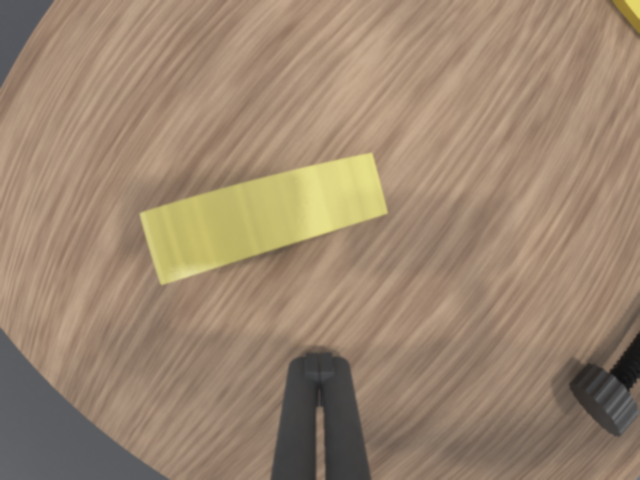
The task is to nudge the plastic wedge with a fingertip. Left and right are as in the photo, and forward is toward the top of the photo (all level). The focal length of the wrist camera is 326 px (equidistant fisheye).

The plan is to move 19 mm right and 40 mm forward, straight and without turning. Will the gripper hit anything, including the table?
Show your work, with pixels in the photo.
Path of the gripper's tip: [319, 368] to [368, 276]
Height above the table: 8 mm to 8 mm
Nothing is in the way.
Answer: No.
